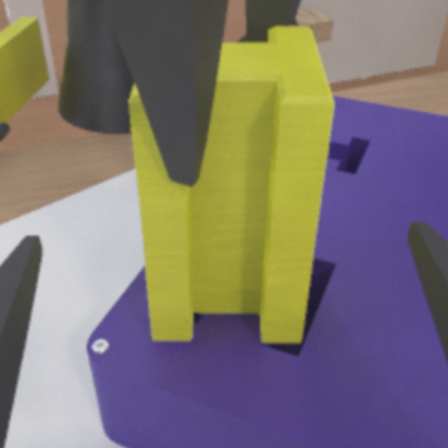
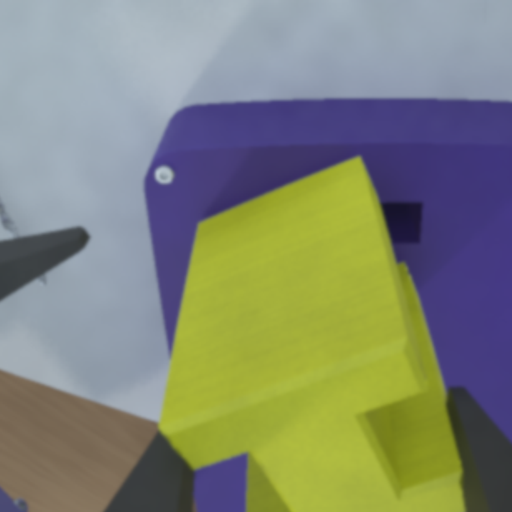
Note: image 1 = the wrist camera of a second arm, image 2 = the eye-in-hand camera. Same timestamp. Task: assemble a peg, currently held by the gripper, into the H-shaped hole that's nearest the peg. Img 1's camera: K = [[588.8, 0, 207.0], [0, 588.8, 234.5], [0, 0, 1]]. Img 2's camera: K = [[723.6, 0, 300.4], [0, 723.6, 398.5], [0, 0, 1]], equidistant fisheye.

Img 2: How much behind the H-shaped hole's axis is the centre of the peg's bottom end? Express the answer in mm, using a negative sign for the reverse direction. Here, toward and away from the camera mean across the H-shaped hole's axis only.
-7.1
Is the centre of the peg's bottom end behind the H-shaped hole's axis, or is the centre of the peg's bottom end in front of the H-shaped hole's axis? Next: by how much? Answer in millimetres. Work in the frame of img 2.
In front, 7.1 mm
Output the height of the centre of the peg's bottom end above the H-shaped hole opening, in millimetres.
0.5 mm
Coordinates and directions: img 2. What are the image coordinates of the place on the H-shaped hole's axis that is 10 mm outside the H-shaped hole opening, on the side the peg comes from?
(338, 299)
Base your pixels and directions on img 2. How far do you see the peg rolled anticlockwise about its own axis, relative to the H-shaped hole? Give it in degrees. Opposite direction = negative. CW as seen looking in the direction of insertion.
22
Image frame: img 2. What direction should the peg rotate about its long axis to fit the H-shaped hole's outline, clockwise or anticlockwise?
Clockwise
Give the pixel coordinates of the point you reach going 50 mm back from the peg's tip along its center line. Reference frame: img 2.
(322, 384)
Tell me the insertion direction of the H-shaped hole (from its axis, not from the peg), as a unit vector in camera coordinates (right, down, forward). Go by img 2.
[-0.03, -0.64, 0.77]
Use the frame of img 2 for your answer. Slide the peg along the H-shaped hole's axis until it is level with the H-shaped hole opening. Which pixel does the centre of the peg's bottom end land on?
(312, 256)
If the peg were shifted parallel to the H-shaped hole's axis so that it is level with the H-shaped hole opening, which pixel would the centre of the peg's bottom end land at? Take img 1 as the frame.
(226, 293)
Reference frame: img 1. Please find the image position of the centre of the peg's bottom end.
(226, 292)
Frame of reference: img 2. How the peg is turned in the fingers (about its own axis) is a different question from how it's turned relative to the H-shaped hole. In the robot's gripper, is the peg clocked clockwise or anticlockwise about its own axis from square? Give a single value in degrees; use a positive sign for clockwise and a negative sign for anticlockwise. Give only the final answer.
-22
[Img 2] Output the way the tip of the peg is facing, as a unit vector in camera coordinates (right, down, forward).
[-0.03, -0.64, 0.77]
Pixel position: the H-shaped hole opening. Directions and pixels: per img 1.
(253, 287)
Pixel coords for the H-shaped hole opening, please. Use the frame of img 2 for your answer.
(336, 278)
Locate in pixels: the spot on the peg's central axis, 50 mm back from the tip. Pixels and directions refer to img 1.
(229, 150)
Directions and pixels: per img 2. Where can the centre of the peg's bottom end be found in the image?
(312, 257)
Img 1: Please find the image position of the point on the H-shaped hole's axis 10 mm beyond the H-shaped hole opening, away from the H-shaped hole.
(255, 262)
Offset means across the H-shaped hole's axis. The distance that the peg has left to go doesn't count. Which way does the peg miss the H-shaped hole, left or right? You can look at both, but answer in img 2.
left
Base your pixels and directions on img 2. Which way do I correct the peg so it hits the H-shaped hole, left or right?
right
